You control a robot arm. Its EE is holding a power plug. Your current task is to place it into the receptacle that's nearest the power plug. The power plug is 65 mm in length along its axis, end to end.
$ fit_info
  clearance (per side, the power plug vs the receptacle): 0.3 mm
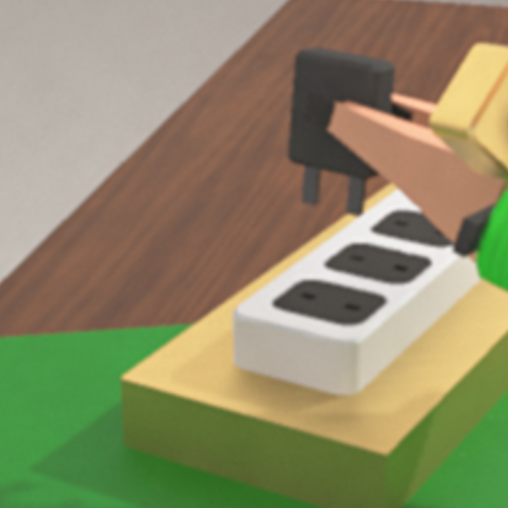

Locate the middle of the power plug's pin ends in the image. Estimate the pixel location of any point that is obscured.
(332, 209)
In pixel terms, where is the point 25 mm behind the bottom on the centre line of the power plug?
(337, 151)
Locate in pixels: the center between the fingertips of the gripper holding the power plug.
(329, 97)
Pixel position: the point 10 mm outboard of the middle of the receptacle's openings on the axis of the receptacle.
(330, 280)
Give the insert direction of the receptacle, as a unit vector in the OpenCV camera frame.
[-0.01, 0.90, 0.43]
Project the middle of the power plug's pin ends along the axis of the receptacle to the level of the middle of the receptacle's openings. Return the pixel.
(331, 300)
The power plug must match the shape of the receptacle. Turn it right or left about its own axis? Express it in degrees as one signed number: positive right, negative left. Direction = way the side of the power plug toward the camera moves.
+3.5
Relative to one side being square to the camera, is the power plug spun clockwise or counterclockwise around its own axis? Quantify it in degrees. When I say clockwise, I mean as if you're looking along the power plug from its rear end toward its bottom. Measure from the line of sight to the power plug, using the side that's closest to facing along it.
30.2 degrees clockwise
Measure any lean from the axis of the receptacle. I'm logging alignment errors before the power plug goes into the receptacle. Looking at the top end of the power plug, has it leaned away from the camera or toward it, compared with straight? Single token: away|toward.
away
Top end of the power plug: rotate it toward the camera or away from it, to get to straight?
Toward
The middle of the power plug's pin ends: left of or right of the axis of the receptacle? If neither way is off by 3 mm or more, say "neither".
neither
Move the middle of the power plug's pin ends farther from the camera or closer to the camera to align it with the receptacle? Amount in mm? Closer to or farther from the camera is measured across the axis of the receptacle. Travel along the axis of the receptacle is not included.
Can't tell exactly from this view: probably between 9.0 mm closer and 1.0 mm farther. A closer look or another angle would help.
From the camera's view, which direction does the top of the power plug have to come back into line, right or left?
Left
